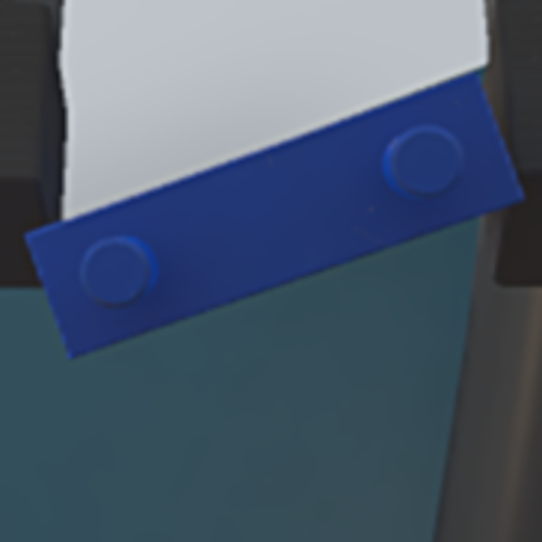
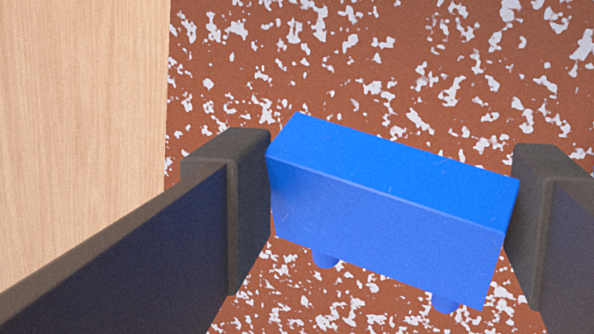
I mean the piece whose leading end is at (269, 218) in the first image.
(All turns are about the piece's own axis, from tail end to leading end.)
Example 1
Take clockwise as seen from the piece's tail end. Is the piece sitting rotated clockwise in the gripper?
Yes
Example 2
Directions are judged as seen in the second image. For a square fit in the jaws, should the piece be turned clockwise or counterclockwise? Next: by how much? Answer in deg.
Counterclockwise, 19.3°
